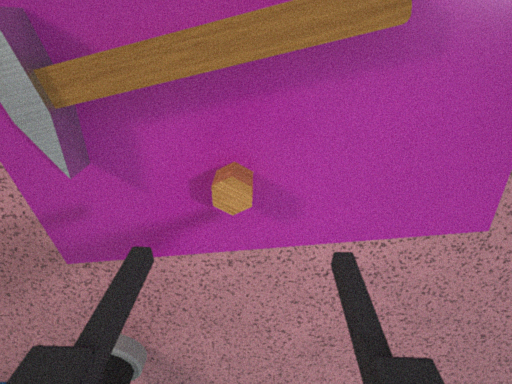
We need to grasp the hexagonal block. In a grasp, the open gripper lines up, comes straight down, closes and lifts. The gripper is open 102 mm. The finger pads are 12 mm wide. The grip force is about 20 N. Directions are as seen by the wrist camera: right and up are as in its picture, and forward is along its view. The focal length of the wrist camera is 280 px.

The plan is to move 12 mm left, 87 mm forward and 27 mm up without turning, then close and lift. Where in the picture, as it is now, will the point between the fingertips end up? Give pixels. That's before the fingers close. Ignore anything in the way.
[233, 202]

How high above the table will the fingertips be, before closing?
8 mm

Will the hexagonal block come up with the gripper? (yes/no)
no

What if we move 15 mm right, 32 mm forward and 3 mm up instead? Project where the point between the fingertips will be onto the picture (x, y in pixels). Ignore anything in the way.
[266, 241]

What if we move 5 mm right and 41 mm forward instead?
[252, 242]

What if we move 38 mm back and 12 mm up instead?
[237, 247]

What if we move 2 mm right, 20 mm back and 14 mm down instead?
[244, 292]

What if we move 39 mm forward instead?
[244, 243]

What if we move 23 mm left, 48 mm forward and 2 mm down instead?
[213, 243]

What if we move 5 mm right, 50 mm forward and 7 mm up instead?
[252, 231]

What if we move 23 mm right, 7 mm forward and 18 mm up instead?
[281, 222]
